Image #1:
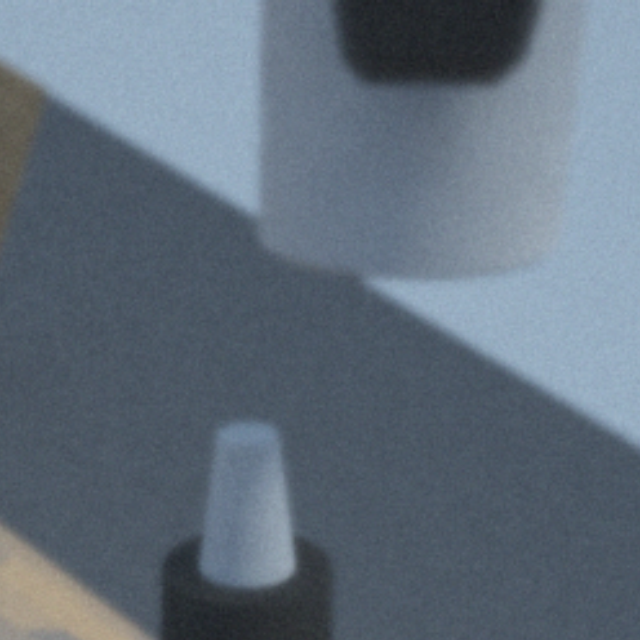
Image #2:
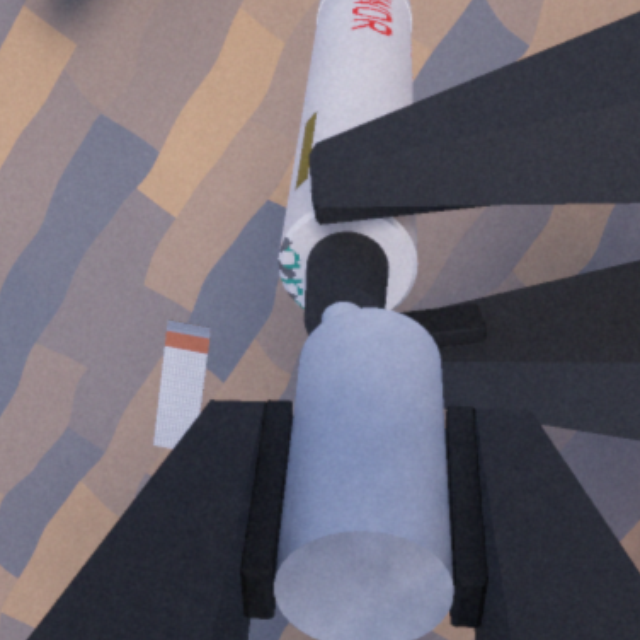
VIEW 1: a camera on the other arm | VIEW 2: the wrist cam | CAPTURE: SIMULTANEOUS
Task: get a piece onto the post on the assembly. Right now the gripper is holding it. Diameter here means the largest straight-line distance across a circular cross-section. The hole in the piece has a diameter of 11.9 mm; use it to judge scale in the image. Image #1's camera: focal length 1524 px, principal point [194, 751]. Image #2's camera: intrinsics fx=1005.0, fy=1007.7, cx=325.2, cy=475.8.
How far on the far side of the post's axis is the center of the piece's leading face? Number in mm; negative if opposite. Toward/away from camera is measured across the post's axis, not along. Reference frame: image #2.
-7.8

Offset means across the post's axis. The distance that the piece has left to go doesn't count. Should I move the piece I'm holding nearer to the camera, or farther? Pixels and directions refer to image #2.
I should move it farther.

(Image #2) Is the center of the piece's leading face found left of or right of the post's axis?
Right

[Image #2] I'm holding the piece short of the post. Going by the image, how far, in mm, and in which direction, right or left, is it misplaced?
3.1 mm, right

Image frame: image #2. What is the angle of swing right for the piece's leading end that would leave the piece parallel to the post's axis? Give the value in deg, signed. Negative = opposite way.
0

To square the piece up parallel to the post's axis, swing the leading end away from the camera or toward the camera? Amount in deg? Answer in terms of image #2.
0°

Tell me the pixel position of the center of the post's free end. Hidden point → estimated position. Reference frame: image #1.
[248, 433]

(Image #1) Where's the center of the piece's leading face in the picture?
[407, 238]

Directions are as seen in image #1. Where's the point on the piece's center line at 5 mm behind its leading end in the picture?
[414, 126]

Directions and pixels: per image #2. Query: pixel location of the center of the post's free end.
[341, 360]

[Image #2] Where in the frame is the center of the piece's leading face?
[370, 366]

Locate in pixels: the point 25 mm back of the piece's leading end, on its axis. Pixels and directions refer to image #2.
[364, 548]

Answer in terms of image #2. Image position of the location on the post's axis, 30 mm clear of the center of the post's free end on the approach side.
[328, 555]

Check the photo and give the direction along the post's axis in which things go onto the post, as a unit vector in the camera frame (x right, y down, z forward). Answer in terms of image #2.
[0.05, -0.68, 0.73]

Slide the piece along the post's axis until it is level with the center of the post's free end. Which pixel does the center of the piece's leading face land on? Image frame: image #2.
[372, 303]

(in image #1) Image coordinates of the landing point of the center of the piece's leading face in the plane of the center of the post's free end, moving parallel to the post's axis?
[393, 461]

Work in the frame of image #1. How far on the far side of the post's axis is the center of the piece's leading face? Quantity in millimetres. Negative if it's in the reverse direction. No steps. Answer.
-3.4

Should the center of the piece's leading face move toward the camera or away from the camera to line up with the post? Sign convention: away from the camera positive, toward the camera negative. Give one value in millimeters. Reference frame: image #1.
3.4
